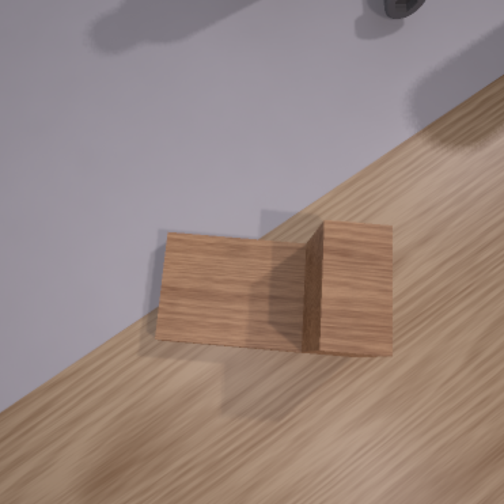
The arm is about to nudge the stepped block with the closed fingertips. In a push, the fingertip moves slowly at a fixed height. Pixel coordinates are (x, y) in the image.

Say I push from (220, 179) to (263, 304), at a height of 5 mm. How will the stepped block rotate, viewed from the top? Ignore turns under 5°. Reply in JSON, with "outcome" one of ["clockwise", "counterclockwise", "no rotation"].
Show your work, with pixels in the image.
In the image, it goes mostly down.
The center of mass is at (295, 293). Projected to the push's height, it's at (290, 297).
The push's line passes left of the center of mass.
Pushing down, left of the center of mass, turns it counterclockwise.
Answer: {"outcome": "counterclockwise"}
